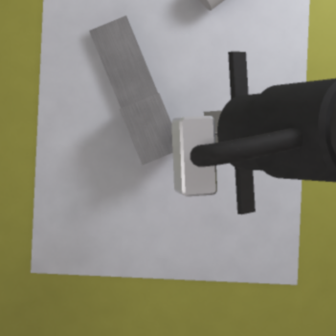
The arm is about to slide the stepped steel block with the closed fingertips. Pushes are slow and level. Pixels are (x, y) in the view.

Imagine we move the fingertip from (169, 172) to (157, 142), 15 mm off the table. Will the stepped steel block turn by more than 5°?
No
